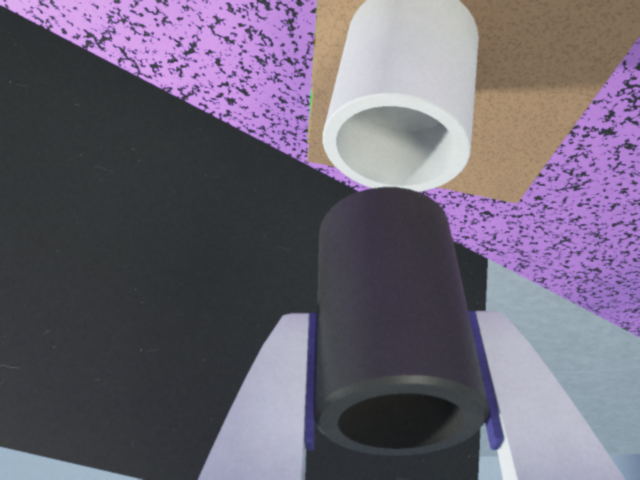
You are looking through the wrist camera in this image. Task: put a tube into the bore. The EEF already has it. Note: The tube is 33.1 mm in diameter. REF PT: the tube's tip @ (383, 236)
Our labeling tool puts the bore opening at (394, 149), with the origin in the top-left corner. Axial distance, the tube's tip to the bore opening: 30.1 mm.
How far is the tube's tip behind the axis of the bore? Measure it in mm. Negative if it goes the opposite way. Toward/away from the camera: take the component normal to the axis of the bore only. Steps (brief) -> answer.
Leading end at (383, 236), bore at (394, 149)
Gap along the axis ≈ 30.1 mm
Pushed straight in, it lands at (398, 145)
Its miss has a component of 4.4 px toward the viewer
Scale that way ≈ 2.32 px/mm
Offset = 4.4 / 2.32 = 1.9 mm
Final answer: -1.9
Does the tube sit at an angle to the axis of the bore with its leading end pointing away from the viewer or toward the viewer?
away
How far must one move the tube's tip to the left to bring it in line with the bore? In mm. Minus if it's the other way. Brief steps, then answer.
Leading end at (383, 236), bore at (394, 149)
Gap along the axis ≈ 30.1 mm
Pushed straight in, it lands at (398, 145)
Its miss has a component of 2.8 px to the right
Scale that way ≈ 3.53 px/mm
Offset = 2.8 / 3.53 = 0.8 mm
Final answer: +0.8
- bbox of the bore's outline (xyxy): [335, 106, 455, 185]
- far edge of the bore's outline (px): (389, 184)
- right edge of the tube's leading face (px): (448, 237)
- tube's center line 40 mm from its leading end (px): (396, 377)
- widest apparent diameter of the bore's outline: 120 px
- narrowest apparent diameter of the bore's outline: 79 px
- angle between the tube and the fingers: 0°
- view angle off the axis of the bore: 50°
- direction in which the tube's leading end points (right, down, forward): [0.01, -0.73, 0.68]
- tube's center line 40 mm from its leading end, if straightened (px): (359, 391)
